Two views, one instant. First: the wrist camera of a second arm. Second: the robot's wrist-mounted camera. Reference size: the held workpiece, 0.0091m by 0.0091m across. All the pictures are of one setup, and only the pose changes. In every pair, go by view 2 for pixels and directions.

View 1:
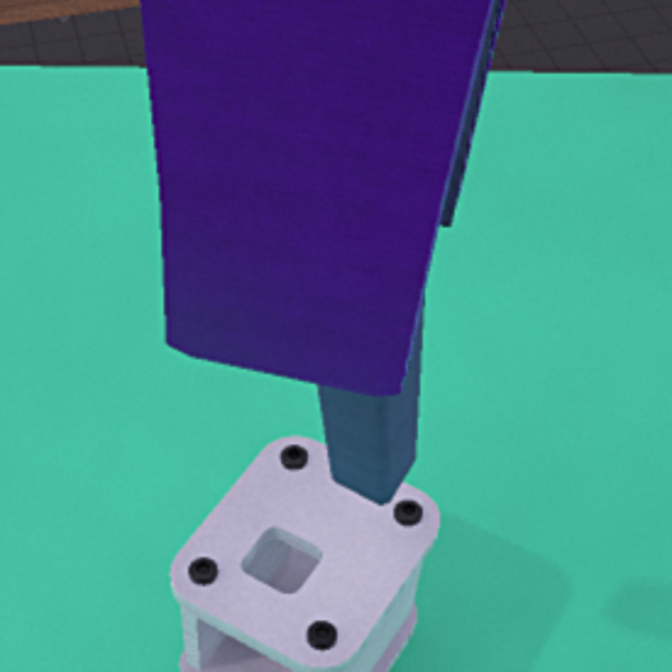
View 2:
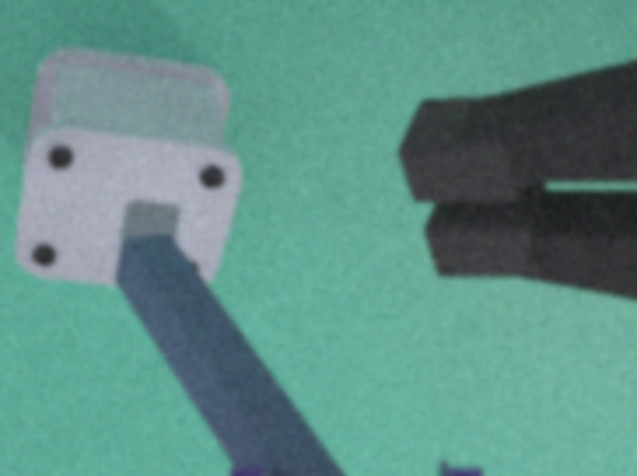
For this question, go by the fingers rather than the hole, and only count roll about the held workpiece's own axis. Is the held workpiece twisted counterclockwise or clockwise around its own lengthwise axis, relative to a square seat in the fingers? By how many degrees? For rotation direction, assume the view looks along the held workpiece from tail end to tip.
Clockwise, 18 degrees
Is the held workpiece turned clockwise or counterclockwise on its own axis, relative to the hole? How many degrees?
0 degrees
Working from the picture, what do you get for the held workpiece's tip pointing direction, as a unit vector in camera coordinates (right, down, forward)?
[-0.49, -0.68, 0.54]
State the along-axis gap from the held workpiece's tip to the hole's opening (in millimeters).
25.8 mm

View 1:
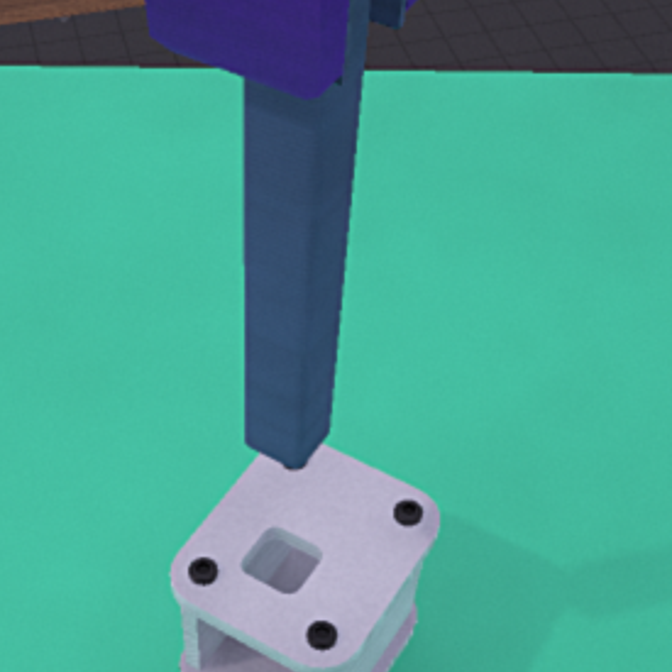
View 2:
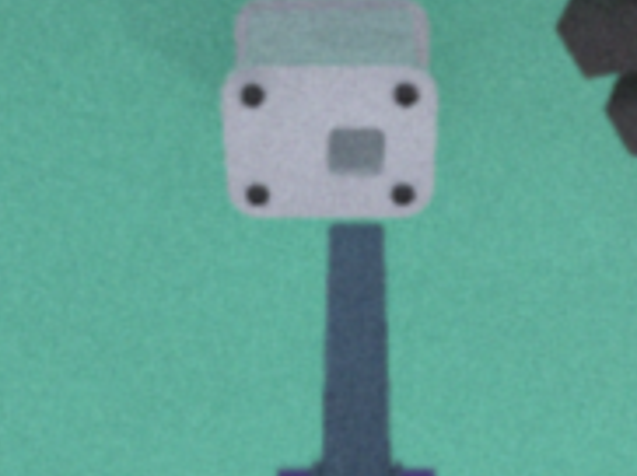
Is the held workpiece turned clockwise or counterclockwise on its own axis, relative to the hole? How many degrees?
0 degrees
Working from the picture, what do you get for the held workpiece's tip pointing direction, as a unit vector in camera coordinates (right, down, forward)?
[0.00, -0.75, 0.67]
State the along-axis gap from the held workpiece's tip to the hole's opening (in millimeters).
28.8 mm
